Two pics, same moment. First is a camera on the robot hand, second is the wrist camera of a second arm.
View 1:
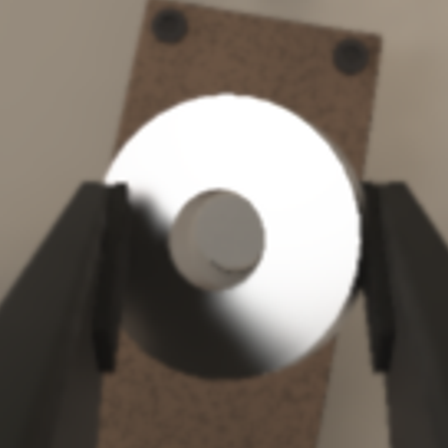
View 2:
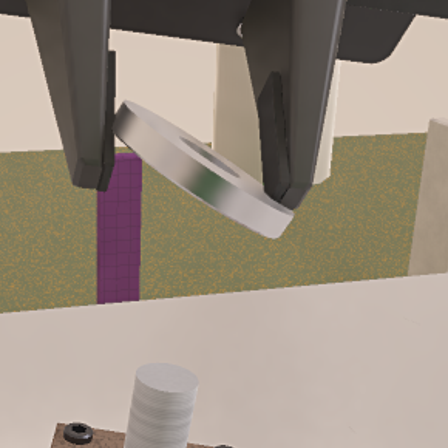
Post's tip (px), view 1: (232, 230)
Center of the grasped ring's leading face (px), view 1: (234, 239)
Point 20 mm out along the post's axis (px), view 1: (230, 221)
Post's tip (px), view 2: (167, 377)
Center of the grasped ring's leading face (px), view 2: (194, 181)
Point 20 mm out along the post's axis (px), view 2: (188, 256)
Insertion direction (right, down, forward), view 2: [-0.14, 0.91, 0.40]
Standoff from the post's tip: 31 mm
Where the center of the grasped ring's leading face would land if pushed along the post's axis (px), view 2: (161, 369)
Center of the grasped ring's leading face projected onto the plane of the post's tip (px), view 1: (236, 249)
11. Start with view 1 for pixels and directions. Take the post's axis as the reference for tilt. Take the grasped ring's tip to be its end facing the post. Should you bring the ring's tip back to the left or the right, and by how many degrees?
The left, 24.9°
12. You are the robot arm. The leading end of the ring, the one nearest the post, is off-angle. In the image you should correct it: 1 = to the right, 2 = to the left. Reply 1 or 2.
2
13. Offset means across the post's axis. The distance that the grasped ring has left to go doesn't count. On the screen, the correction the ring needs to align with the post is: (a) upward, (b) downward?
(a) upward
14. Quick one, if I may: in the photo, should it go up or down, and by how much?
Up, 3 mm
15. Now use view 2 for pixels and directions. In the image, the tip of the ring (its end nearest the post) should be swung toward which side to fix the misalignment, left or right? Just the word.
right
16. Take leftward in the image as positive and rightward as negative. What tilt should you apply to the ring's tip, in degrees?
-23.9°
